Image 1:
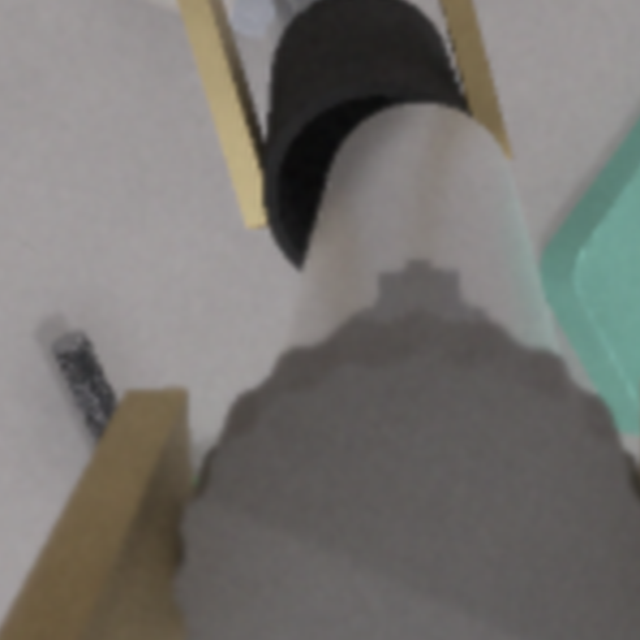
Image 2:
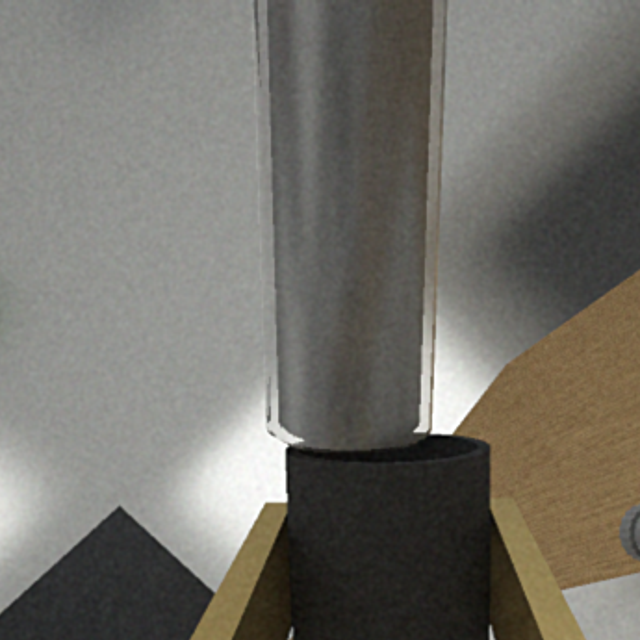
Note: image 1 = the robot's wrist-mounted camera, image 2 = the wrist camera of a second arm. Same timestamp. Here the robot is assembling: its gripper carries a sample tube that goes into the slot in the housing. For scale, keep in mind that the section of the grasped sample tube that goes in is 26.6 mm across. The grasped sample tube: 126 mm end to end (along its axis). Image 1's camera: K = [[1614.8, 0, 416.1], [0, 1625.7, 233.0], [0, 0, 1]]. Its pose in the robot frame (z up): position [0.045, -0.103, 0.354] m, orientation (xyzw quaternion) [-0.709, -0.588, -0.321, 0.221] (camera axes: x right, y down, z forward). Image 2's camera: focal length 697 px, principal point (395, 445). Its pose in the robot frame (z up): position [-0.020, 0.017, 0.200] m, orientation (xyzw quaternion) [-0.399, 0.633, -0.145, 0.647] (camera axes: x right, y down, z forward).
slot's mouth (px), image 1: (376, 193)
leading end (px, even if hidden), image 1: (420, 194)
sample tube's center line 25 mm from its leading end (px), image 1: (420, 236)
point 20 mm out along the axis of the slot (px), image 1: (382, 242)
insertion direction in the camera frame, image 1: [-0.07, -0.35, 0.94]
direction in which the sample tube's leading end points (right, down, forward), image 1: [0.00, -0.23, 0.97]
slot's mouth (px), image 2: (387, 446)
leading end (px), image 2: (349, 431)
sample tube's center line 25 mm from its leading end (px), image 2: (350, 273)
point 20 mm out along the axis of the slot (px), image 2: (385, 319)
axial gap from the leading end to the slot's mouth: 2 mm
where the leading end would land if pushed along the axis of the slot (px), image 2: (350, 445)
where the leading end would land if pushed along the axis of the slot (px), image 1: (419, 189)

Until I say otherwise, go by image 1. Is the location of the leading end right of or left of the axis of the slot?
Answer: right

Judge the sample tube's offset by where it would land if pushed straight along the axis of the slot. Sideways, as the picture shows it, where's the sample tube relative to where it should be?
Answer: Too far right

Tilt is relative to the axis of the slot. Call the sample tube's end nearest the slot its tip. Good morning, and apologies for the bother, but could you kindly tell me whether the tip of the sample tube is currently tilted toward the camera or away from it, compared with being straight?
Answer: Away

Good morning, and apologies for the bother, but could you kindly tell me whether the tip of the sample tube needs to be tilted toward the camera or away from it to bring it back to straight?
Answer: Toward

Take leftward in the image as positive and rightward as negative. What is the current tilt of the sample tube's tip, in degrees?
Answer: -3°

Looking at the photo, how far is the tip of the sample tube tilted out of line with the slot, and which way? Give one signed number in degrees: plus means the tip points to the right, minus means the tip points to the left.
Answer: 3°
